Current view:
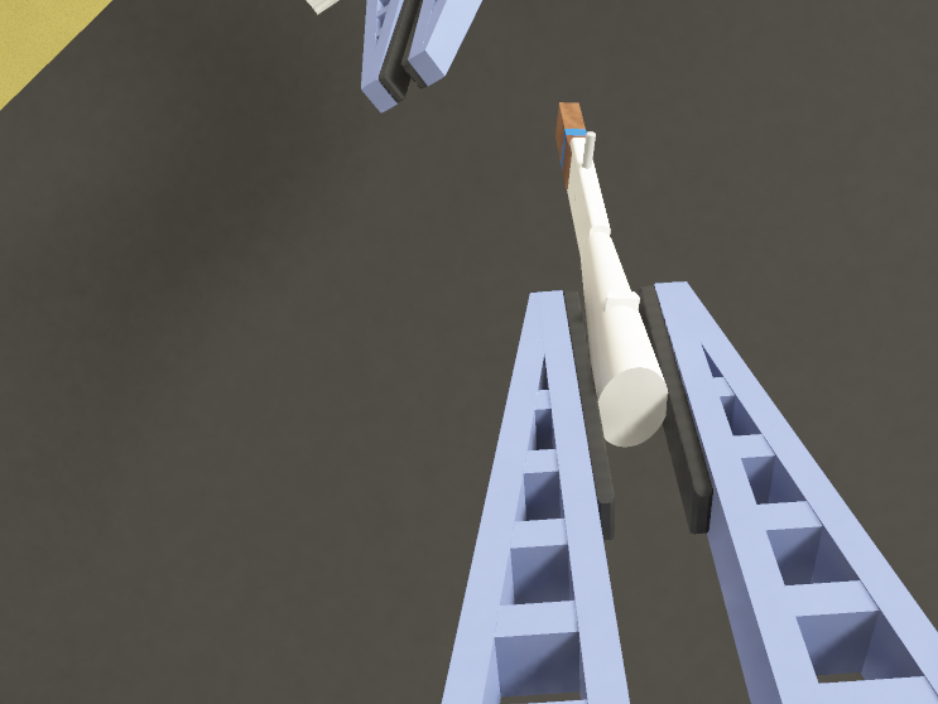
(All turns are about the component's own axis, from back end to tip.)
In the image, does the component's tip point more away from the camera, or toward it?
away
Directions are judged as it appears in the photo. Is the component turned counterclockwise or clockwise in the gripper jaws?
clockwise
